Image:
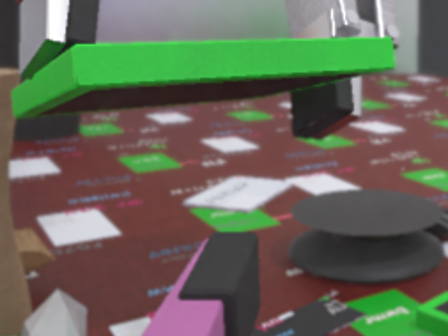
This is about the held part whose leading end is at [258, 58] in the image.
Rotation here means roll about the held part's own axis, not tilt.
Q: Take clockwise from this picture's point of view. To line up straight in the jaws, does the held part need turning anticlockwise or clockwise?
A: clockwise
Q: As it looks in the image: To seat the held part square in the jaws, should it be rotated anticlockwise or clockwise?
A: clockwise
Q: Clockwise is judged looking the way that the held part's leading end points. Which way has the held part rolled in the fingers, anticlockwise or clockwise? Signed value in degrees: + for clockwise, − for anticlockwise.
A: +15.9
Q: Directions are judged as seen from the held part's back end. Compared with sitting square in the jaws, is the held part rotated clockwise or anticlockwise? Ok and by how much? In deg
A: 15.9 degrees clockwise
